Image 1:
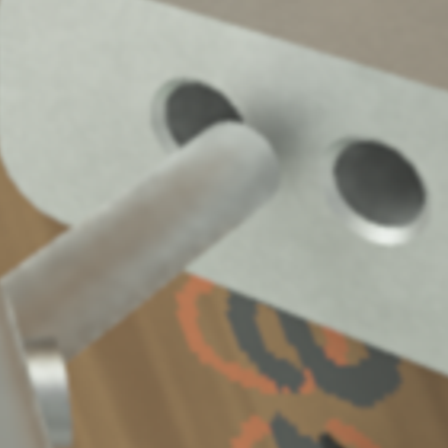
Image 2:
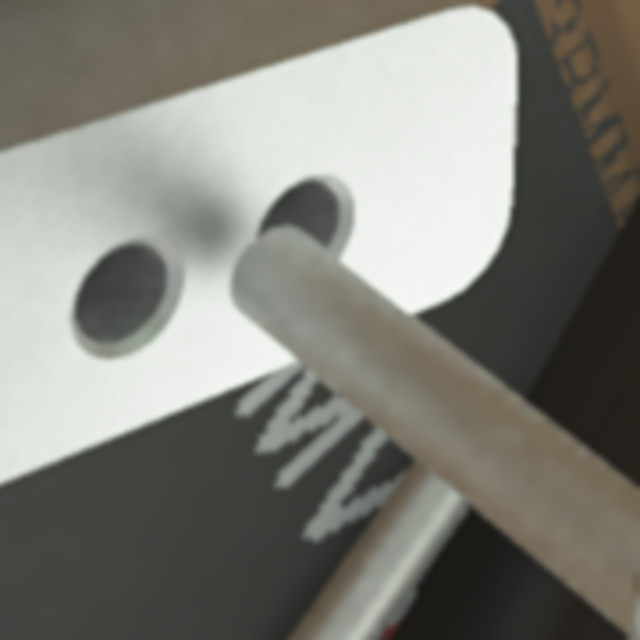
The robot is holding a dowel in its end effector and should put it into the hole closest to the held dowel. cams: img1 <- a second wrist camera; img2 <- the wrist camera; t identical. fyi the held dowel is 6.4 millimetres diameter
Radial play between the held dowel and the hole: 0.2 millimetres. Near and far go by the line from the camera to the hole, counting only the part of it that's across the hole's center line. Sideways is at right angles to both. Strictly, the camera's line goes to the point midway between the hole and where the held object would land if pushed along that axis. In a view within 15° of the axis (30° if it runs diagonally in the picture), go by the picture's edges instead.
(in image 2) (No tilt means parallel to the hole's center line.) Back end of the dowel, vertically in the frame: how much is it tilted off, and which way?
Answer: 3°, down
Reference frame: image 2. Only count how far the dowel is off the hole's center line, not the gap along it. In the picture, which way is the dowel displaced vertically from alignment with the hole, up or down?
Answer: Down
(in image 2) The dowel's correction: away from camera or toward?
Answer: Away from the camera.
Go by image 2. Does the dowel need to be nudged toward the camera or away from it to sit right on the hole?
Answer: Away from it
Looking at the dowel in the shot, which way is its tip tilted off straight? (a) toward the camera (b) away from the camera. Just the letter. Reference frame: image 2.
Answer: a
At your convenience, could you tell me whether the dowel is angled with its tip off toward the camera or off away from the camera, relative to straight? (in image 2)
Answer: Toward
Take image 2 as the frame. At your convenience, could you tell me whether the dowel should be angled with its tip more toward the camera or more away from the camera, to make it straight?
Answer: Away
